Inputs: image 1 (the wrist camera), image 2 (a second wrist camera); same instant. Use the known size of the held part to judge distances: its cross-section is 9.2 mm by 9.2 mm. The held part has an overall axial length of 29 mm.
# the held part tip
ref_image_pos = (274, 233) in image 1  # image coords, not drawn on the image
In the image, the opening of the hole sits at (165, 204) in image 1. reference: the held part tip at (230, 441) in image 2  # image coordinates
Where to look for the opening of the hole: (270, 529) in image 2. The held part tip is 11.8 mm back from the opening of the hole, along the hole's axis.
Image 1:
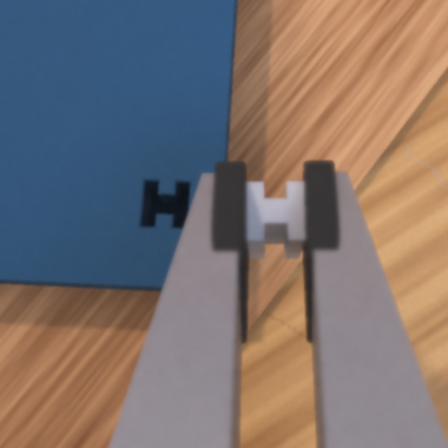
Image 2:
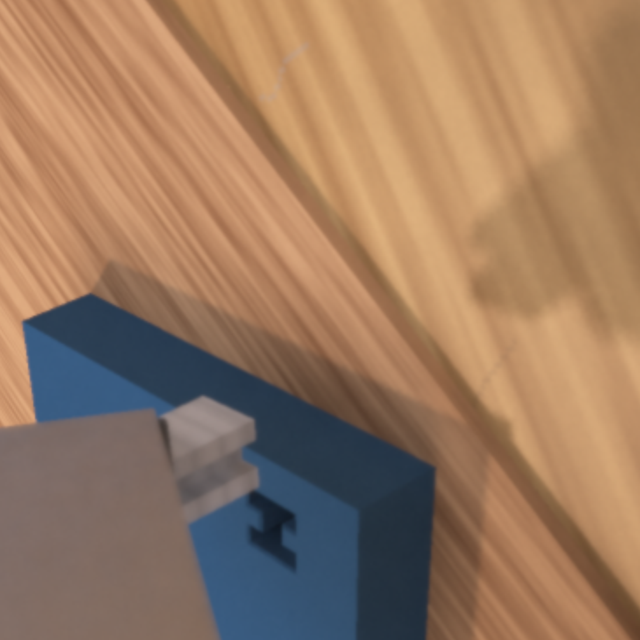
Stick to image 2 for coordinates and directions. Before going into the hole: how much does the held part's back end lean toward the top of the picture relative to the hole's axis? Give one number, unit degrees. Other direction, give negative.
0

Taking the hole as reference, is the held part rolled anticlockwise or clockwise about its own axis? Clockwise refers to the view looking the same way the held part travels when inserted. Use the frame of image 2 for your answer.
Anticlockwise

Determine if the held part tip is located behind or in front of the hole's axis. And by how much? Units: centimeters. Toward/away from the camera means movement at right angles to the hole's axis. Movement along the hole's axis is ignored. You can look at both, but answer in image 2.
In front, 2.0 cm

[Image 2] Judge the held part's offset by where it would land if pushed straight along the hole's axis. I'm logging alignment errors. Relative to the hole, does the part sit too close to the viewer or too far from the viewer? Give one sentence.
It sits too close to the viewer.

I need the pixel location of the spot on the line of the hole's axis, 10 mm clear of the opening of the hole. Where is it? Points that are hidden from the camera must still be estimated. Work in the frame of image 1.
(160, 195)

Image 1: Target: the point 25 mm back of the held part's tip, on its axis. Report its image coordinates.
(275, 214)

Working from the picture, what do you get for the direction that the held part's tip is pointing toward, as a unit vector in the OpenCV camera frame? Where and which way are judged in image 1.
[-0.01, 0.34, 0.94]

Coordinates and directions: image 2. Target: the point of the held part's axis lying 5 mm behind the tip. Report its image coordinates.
(199, 456)

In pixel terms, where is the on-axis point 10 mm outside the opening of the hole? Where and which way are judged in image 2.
(215, 559)

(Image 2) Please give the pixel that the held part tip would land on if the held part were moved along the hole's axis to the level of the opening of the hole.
(302, 405)

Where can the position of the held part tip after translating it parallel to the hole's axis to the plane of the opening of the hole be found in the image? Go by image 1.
(273, 241)
